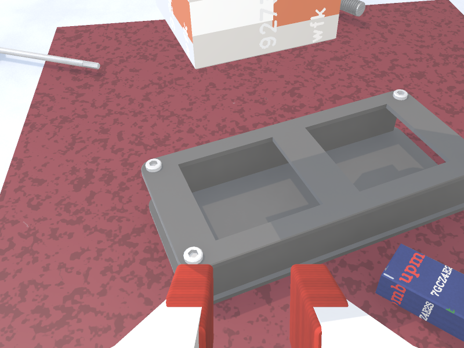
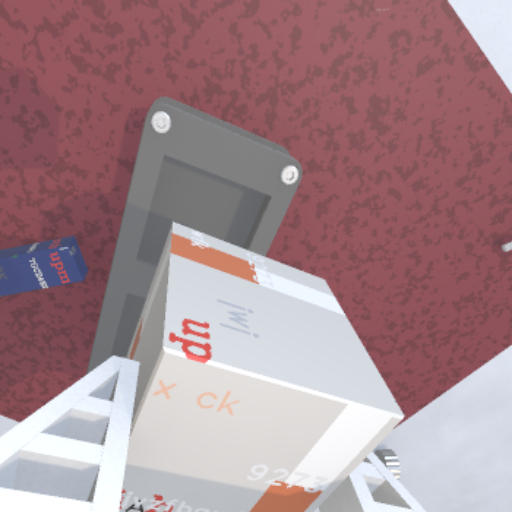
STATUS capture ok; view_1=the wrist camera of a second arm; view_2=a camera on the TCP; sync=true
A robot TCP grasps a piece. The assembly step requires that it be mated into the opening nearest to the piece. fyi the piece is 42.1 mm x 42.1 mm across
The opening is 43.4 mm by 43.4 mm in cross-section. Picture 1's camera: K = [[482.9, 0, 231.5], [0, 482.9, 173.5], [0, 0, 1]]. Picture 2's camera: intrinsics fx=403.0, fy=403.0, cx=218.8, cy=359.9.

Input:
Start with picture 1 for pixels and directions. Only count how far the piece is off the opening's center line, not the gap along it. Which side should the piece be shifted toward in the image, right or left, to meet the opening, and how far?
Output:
Right, 1.7 mm
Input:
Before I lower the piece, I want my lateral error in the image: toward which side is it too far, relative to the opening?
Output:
The left.
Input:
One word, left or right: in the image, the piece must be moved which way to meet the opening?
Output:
right
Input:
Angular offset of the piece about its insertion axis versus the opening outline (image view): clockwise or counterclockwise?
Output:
clockwise
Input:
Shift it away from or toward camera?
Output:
Toward
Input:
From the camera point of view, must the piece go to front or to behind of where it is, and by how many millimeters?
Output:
To front, 3.4 mm
